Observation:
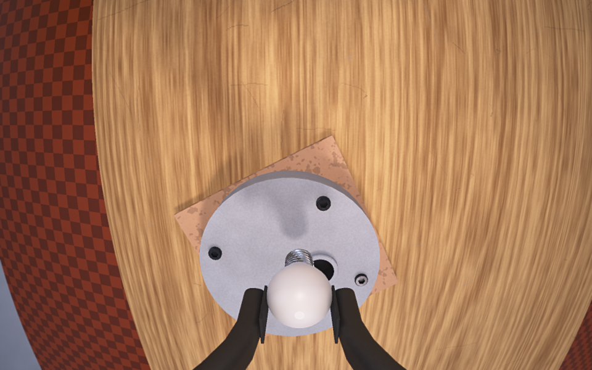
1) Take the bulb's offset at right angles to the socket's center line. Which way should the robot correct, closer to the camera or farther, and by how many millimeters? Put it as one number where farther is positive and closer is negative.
+12.4 mm

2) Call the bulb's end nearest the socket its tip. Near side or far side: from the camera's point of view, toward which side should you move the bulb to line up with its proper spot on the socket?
Far side

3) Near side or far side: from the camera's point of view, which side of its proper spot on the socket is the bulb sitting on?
Near side

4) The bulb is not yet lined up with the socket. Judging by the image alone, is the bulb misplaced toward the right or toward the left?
Toward the left

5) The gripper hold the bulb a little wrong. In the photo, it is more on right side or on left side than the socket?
Left side
